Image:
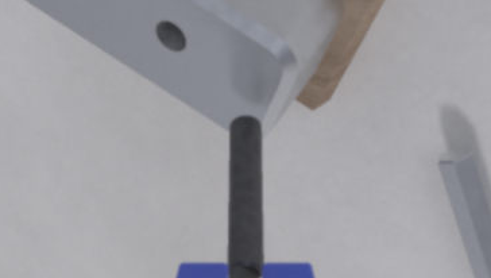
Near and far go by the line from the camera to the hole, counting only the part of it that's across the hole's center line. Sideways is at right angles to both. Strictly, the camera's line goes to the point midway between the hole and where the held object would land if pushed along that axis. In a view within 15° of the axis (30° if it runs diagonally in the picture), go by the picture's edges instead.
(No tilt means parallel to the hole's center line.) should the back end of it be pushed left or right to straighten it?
left
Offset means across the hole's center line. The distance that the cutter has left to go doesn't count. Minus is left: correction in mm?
-15.2 mm
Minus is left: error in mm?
15.2 mm
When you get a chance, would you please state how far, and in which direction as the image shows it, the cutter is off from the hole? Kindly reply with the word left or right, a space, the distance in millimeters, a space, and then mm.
right 15.2 mm
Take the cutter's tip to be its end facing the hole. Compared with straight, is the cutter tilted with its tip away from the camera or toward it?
It's tilted with its tip away from the camera.
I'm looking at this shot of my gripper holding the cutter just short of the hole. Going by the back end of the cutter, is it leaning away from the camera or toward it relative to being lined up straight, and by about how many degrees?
Toward the camera, 17°
